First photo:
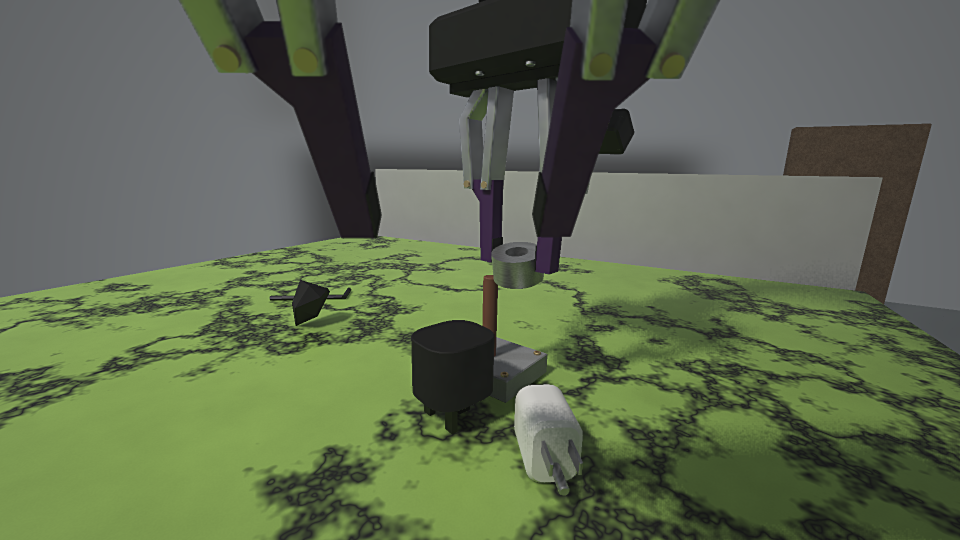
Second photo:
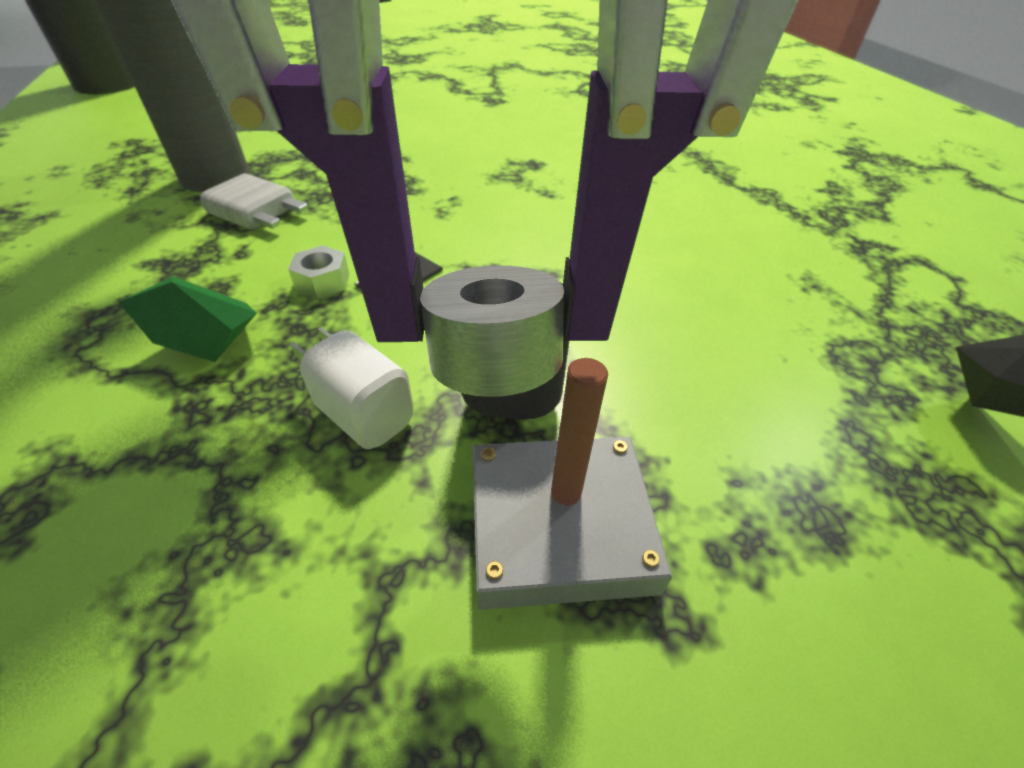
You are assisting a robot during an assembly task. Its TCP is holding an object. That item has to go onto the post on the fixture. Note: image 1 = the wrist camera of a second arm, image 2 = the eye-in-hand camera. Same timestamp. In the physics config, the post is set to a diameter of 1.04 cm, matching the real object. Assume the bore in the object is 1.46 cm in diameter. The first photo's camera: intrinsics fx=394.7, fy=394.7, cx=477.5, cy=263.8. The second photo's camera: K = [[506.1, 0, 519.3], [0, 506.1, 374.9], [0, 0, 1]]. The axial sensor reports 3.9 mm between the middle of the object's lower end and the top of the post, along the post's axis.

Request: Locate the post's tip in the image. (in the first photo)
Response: (490, 276)

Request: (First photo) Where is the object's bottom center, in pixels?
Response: (518, 277)

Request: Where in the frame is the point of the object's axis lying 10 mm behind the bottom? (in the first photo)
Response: (517, 263)

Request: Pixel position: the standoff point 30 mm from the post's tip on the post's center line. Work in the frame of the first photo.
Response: (492, 233)

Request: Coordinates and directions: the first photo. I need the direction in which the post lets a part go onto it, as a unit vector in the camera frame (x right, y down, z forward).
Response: [-0.02, 0.97, 0.23]

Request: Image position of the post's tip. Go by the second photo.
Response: (588, 370)

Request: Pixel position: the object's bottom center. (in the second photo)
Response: (496, 359)

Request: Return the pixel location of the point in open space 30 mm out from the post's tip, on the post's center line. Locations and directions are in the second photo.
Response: (606, 270)

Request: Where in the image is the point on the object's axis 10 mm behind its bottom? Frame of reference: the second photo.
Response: (494, 322)

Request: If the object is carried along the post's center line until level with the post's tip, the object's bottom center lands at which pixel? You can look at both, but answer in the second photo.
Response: (496, 370)

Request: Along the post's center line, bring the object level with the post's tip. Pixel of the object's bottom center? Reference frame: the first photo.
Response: (518, 283)

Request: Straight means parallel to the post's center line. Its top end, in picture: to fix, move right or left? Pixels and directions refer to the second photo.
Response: right

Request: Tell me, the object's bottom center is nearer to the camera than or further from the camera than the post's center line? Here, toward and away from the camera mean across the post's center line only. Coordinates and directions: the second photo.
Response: Nearer

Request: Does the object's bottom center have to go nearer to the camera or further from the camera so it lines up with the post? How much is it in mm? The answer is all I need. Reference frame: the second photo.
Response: 3.0 mm further

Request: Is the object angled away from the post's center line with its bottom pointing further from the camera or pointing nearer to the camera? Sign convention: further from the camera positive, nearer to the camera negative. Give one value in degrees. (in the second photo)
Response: -13

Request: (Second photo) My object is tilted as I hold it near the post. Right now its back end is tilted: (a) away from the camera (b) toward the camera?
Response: a
